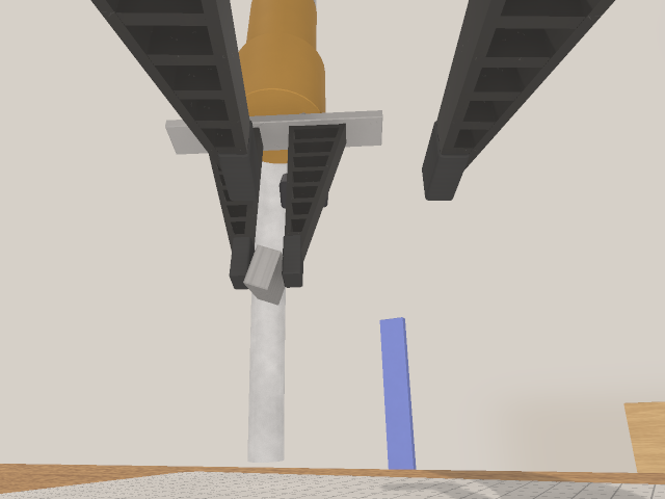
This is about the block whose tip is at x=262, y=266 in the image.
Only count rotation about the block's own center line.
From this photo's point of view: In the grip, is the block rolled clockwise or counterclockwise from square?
Clockwise

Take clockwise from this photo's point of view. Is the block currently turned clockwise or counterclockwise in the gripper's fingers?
Clockwise

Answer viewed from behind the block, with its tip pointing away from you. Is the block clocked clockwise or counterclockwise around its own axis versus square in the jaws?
Counterclockwise

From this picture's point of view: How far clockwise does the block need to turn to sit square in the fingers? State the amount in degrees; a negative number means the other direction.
-19
